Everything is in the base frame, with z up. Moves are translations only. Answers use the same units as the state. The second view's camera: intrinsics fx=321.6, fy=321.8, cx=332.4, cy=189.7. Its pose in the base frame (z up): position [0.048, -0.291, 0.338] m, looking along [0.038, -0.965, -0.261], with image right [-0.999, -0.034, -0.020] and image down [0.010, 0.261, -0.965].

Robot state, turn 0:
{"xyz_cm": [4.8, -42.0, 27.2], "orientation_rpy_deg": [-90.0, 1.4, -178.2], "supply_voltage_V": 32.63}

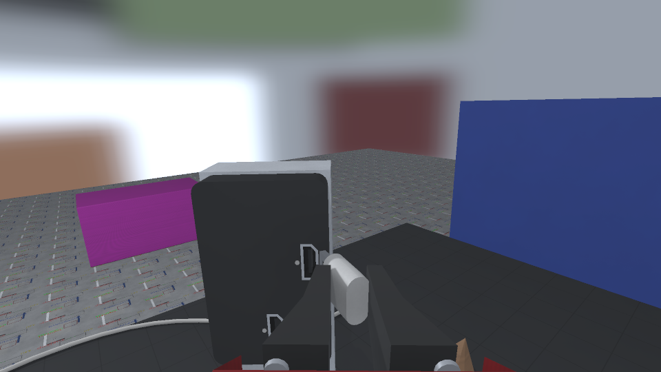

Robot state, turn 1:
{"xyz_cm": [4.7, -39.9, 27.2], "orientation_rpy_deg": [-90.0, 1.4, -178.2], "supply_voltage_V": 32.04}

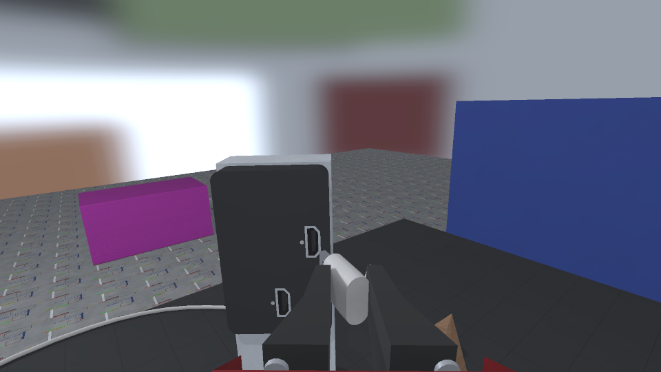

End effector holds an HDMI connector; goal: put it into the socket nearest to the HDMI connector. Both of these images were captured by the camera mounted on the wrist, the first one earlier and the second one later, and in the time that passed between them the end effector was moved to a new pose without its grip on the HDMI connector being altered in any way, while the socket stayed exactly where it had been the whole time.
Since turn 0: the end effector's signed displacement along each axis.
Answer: [-0.1, 2.1, 0.0]
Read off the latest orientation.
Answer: [-90.0, 1.4, -178.2]
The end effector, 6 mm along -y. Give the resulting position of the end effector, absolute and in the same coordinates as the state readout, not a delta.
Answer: [4.7, -40.5, 27.2]
